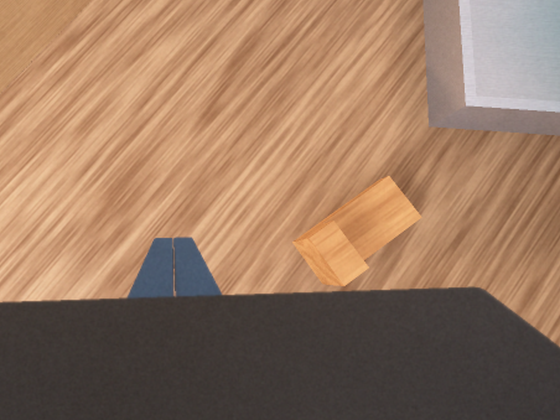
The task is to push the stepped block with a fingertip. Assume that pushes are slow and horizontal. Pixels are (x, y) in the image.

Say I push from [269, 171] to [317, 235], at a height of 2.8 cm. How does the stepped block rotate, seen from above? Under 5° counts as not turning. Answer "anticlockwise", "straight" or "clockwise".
anticlockwise
